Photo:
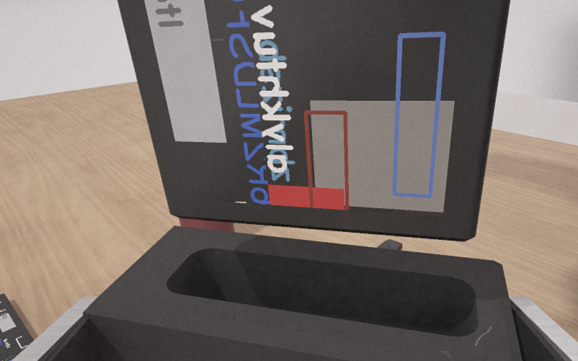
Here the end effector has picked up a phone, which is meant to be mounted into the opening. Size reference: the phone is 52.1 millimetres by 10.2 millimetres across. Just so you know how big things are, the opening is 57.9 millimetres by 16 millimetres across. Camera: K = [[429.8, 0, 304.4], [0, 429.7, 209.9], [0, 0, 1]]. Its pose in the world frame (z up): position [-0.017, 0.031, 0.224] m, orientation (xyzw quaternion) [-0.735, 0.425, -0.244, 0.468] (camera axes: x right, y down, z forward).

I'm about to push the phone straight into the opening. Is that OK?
Yes. It's lined up and straight, so guide it straight in.
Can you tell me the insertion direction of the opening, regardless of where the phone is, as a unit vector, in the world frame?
[0.03, 0.01, -1.00]
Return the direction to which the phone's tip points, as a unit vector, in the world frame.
[0.05, 0.00, -1.00]
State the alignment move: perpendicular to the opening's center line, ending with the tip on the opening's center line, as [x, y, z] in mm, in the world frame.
[-0.7, 0.3, 0.0]
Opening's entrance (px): [314, 285]
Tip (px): [314, 218]
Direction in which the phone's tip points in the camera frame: [0.07, 0.88, 0.48]
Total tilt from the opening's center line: 1 degree
